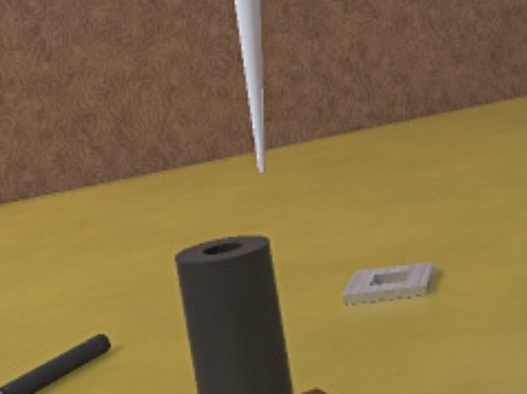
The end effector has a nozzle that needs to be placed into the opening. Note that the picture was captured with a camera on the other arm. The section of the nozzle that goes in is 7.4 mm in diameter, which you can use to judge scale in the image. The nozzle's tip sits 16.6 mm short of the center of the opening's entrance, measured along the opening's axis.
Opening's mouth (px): (222, 248)
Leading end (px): (262, 171)
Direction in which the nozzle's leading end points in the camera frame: [0.08, 1.00, 0.02]
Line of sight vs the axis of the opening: 77 degrees
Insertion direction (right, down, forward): [0.13, 0.98, 0.12]
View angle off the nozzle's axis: 85 degrees
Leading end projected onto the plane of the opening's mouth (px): (272, 237)
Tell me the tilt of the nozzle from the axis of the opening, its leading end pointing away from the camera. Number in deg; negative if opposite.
-5
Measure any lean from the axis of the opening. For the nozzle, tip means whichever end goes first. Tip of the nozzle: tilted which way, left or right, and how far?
4° to the left
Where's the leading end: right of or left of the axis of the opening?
Right
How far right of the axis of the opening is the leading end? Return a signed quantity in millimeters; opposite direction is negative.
12.2
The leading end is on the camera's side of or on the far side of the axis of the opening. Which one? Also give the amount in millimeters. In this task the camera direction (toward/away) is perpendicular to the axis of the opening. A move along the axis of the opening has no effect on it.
Hard to tell from this view: somewhere between 1.0 mm to the camera's side and 10.0 mm to the far side. I'd look again from closer, or from another side.
